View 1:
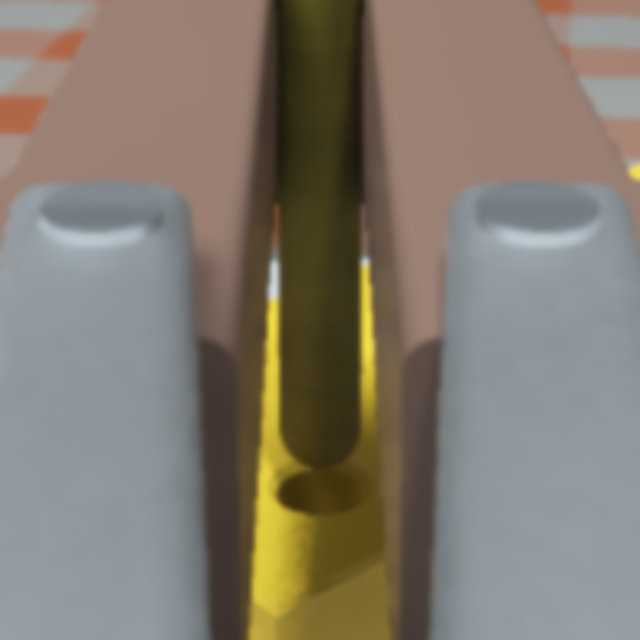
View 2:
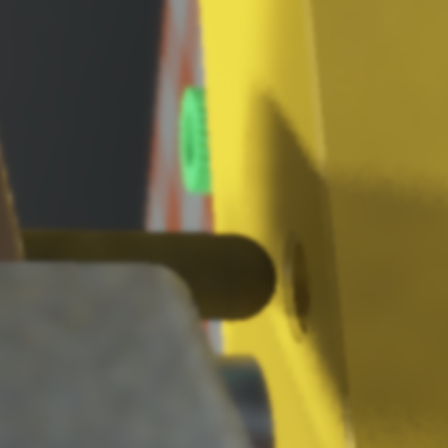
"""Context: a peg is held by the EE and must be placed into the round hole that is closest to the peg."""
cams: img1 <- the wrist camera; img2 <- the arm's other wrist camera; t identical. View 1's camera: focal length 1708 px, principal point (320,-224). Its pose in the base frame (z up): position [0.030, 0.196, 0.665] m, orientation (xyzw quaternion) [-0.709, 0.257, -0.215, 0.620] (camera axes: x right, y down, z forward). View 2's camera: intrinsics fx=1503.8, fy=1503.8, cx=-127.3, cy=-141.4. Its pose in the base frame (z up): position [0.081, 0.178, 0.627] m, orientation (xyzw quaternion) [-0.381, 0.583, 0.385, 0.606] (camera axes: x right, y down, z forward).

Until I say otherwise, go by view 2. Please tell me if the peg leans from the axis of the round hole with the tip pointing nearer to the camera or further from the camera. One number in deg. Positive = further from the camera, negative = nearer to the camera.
2.5
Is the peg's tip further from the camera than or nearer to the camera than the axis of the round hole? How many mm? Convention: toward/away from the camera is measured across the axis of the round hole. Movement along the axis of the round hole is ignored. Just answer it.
further, 1 mm
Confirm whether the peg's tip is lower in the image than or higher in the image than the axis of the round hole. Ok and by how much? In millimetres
higher, 1 mm
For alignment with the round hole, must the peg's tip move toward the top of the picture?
no
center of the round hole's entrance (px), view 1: (319,485)
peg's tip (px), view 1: (320,461)
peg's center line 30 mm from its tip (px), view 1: (320,43)
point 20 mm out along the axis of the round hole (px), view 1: (316,203)
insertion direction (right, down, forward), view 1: [0.01, 0.99, 0.14]
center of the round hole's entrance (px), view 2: (295,287)
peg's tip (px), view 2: (274,277)
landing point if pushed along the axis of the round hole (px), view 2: (291,277)
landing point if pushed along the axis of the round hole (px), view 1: (320,476)
